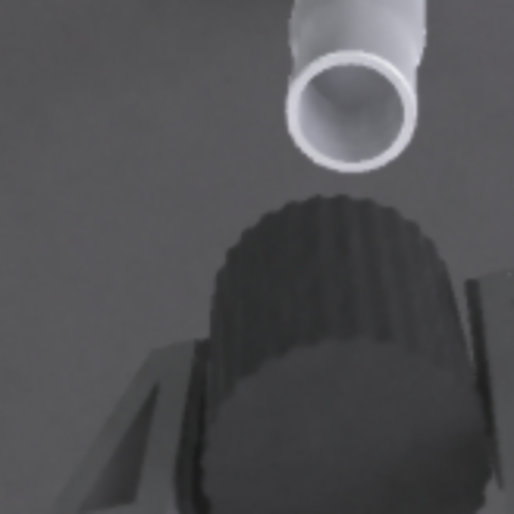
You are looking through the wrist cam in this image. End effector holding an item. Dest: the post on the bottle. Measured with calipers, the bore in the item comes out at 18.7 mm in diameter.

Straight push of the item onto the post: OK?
Not yet. Tilt the item's tail end 5.5° left, pivoting on its leading end. Move the item 1.8 mm towards the camera. Then push it straight on.
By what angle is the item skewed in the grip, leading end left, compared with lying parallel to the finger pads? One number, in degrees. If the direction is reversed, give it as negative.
5.8
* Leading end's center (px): (332, 305)
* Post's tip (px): (350, 113)
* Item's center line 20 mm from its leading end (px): (344, 431)
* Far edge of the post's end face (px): (345, 173)
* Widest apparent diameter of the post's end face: 131 px
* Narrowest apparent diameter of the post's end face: 120 px
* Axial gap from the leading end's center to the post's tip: 40.7 mm
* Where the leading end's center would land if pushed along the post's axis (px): (347, 126)
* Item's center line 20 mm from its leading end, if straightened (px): (321, 435)
